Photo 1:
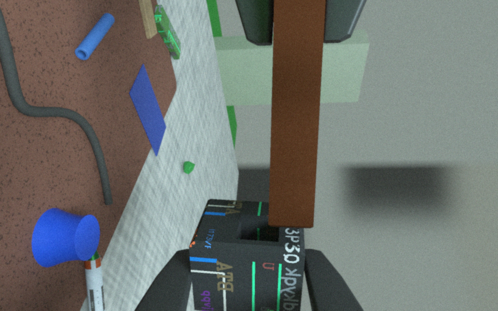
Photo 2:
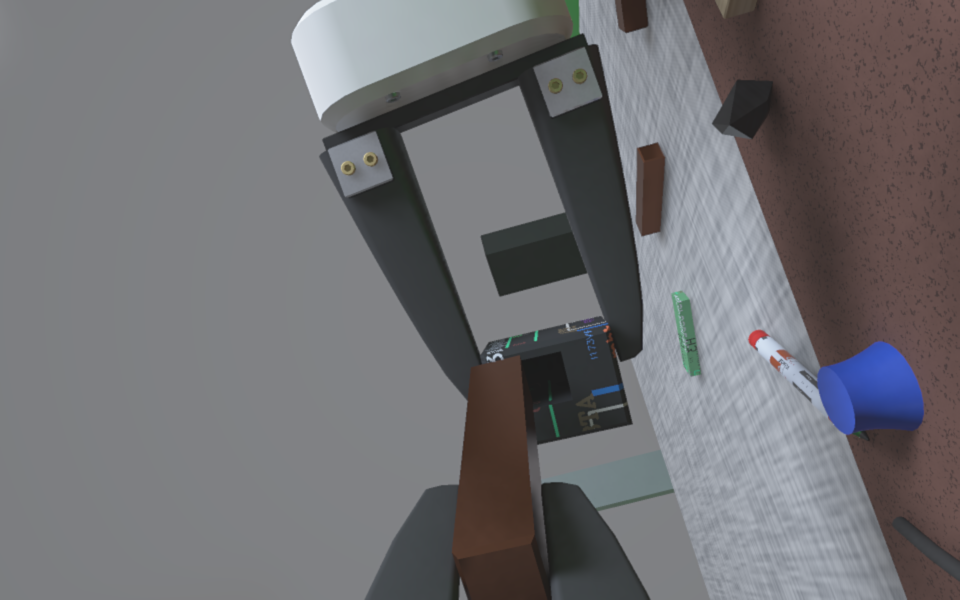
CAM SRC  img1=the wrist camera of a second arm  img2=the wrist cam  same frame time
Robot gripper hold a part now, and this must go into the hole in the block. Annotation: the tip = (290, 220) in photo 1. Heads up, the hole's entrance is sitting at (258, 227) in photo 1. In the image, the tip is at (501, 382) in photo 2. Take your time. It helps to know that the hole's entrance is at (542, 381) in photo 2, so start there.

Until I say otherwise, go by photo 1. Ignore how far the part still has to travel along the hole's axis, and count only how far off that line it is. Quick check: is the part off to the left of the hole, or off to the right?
It's off to the right.
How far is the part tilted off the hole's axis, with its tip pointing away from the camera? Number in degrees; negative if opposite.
-13
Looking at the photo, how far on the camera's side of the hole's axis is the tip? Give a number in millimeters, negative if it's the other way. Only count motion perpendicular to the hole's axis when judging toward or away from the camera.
4
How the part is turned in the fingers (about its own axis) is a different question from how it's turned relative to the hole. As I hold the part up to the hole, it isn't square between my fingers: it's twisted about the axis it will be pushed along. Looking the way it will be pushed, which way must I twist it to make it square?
Clockwise
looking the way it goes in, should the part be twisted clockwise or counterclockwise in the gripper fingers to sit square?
clockwise
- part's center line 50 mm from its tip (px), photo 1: (295, 79)
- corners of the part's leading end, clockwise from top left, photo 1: (272, 212), (307, 214), (310, 228), (271, 226)
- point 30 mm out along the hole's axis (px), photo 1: (259, 156)
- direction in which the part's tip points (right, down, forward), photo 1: [-0.01, 0.98, 0.20]
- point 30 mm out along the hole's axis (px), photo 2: (541, 402)
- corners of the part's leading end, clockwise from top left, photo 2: (475, 368), (517, 357), (528, 396), (486, 406)
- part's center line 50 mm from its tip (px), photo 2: (502, 469)
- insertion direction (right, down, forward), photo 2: [0.10, -0.07, 0.99]
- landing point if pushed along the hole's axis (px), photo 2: (503, 378)
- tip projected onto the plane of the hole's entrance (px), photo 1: (289, 235)
